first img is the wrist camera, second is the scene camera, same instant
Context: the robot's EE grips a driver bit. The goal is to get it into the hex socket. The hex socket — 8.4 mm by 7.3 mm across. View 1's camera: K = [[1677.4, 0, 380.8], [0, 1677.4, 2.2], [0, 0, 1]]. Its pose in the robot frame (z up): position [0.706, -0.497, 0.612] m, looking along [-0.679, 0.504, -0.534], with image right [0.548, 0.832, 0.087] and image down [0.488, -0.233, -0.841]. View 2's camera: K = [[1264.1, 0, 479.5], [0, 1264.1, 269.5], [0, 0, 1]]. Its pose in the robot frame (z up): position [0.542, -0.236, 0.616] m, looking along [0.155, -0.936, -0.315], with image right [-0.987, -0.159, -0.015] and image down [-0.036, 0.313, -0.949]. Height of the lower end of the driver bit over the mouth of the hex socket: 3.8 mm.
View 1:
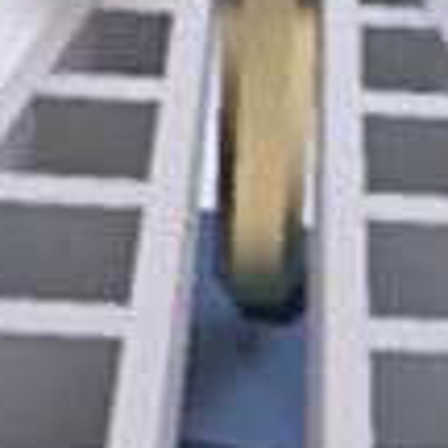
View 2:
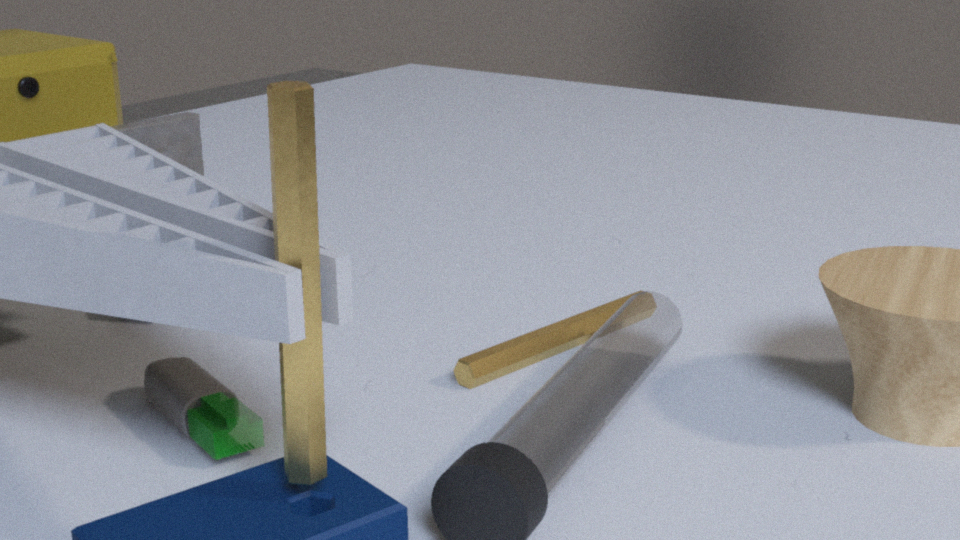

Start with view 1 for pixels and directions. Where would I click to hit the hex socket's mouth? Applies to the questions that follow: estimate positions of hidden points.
(272,292)
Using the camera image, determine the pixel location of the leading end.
(256,280)
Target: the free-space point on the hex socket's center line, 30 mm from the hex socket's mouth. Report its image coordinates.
(291,25)
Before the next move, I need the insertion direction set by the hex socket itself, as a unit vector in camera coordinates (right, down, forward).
[-0.09, 0.84, 0.53]
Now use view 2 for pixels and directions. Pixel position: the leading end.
(306,476)
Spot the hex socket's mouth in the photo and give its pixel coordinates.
(310,503)
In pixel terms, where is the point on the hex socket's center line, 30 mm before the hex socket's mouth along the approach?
(300,349)
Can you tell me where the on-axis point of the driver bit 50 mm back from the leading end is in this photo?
(295,213)
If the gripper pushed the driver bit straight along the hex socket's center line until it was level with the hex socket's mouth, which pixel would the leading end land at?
(307,495)
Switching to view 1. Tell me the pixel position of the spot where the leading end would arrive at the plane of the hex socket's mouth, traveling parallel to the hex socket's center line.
(254,311)
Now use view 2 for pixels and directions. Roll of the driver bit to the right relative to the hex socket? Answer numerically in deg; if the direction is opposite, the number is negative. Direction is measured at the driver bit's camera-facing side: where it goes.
+10.4
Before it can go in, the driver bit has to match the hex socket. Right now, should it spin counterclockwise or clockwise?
clockwise
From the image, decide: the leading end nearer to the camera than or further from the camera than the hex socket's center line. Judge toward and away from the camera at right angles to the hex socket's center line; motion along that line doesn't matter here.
Further
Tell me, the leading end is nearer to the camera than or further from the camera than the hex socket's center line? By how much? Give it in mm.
Further, 3 mm
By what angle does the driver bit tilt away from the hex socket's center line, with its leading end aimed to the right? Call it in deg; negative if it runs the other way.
-1.2
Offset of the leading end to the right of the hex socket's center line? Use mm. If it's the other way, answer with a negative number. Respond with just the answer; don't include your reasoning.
-1
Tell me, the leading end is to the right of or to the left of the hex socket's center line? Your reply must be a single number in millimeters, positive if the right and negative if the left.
-1
